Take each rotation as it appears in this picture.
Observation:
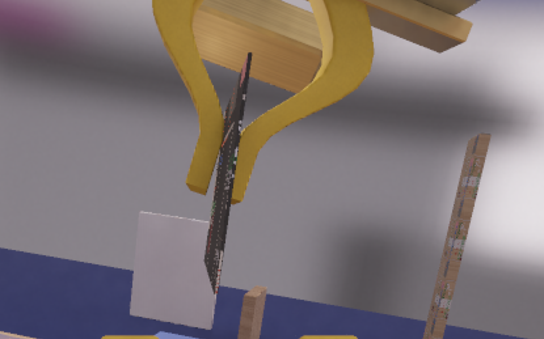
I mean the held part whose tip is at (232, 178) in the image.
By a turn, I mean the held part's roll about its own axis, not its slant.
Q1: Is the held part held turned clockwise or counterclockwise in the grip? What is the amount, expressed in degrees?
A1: counterclockwise, 9.5°

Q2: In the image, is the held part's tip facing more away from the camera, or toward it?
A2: toward
